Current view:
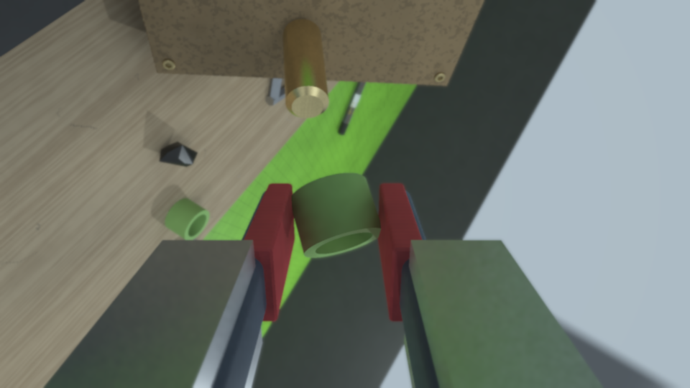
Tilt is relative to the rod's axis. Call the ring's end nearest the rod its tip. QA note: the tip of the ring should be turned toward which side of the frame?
Right
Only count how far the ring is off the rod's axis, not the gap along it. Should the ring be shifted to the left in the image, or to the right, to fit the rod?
It should be shifted to the left.
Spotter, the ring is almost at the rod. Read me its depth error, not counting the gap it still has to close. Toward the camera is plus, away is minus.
+3.8 mm
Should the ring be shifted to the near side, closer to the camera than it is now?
No
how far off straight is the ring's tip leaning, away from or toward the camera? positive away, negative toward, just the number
-14°
